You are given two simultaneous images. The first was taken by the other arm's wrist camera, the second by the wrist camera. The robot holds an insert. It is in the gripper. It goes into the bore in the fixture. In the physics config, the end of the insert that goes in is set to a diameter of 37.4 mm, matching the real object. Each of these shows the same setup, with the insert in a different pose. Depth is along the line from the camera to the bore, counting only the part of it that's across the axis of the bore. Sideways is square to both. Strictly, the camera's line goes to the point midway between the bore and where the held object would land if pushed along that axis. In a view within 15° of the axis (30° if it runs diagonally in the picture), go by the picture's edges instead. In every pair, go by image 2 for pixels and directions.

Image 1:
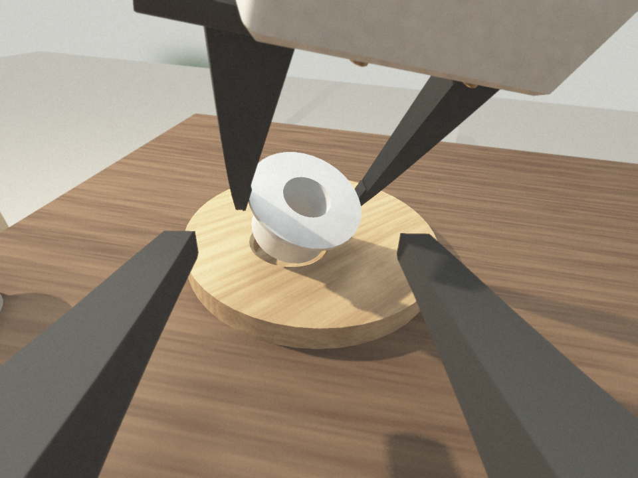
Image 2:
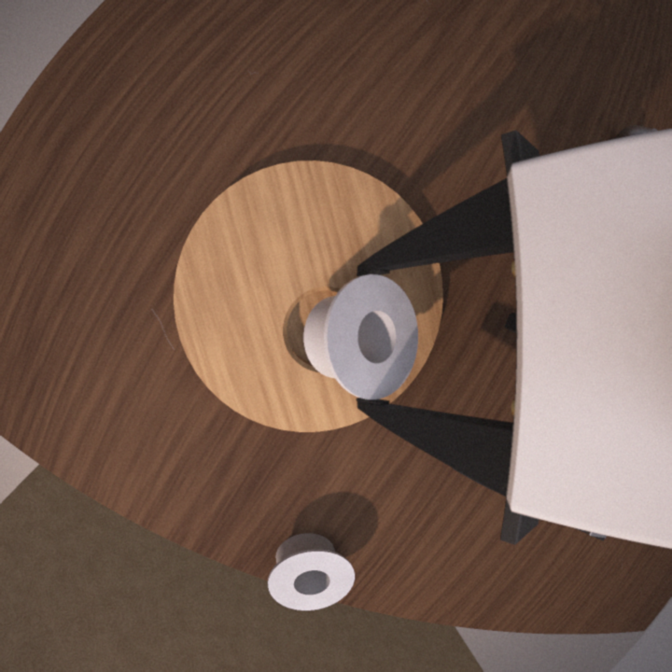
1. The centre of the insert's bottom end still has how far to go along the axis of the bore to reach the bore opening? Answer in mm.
9.8 mm

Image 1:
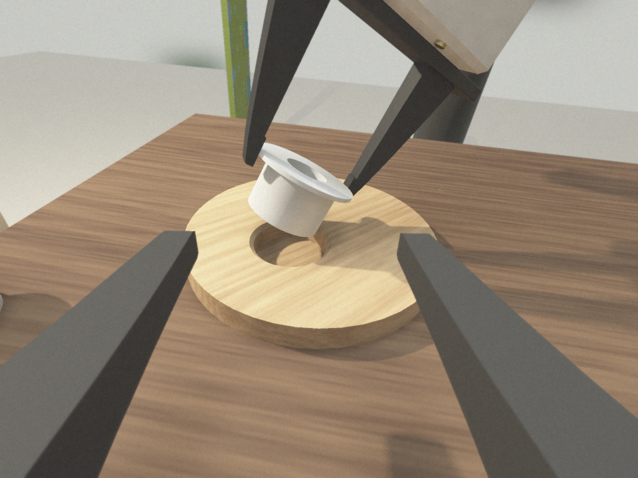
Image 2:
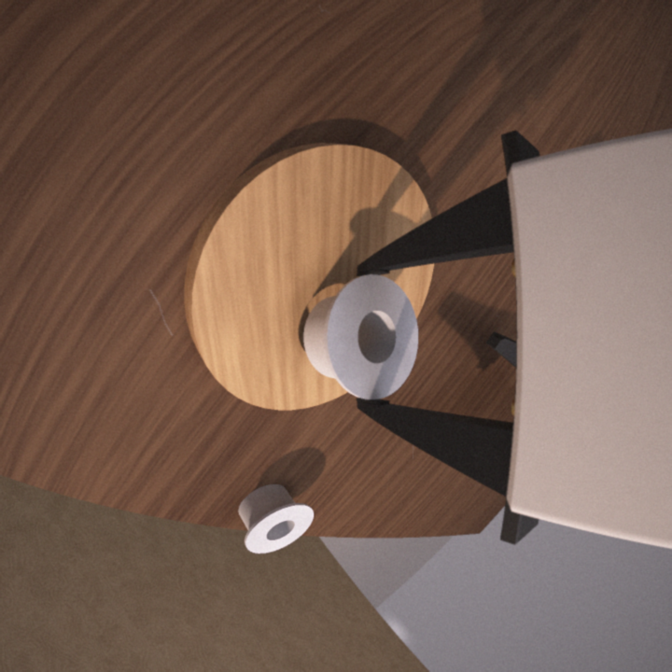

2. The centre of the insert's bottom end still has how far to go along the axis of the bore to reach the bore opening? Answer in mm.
11.9 mm

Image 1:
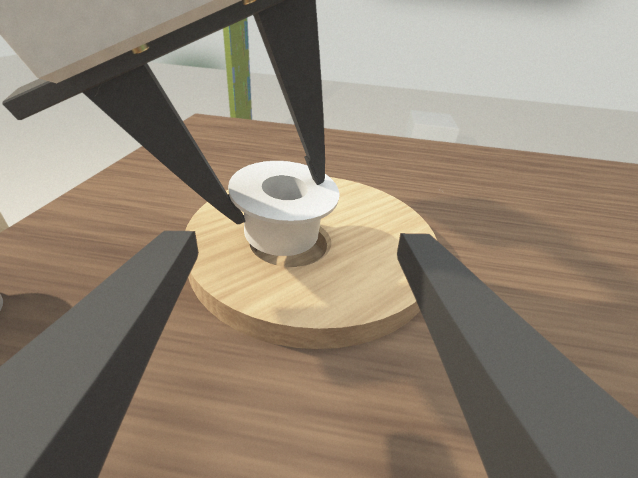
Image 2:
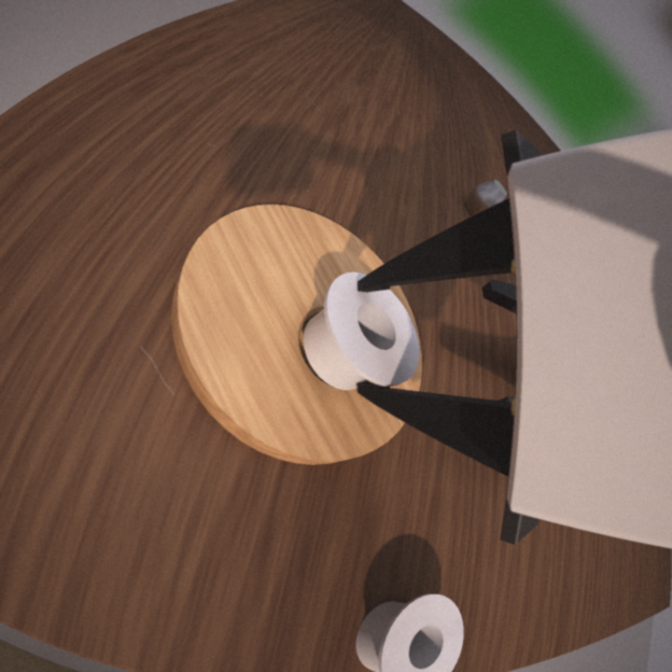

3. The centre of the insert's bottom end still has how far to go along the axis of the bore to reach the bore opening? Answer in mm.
4.2 mm

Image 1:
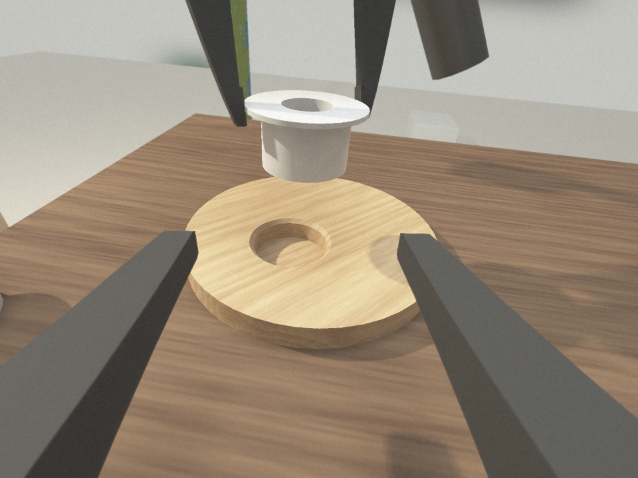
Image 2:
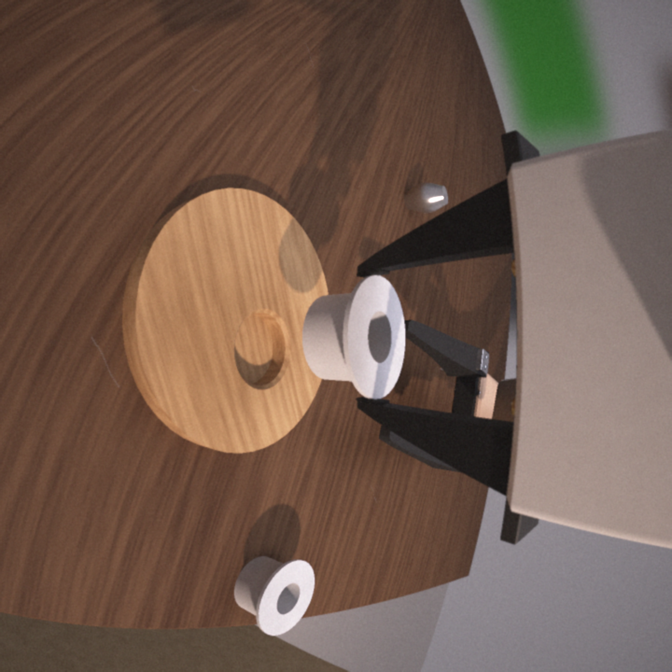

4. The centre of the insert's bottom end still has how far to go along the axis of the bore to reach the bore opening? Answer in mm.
40.3 mm

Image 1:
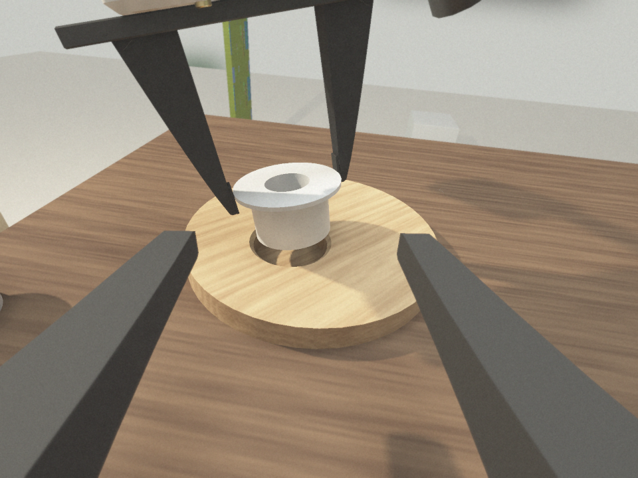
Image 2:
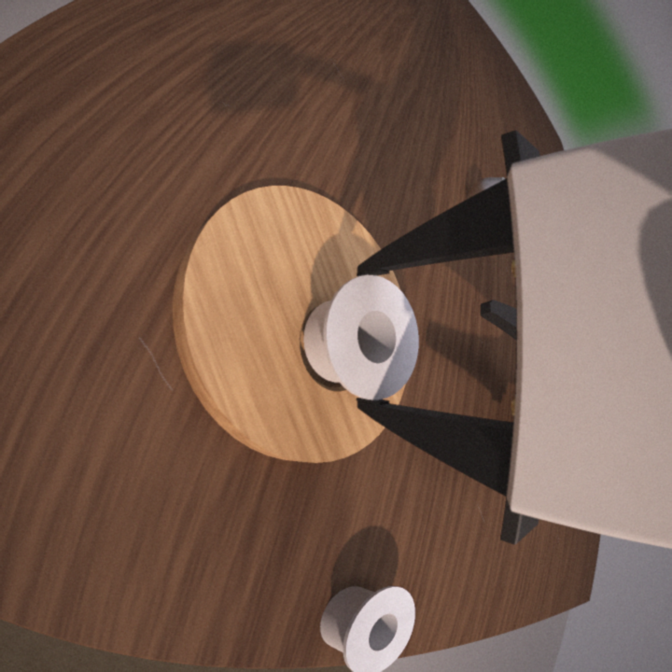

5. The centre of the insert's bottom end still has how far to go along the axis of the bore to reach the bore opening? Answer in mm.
5.1 mm
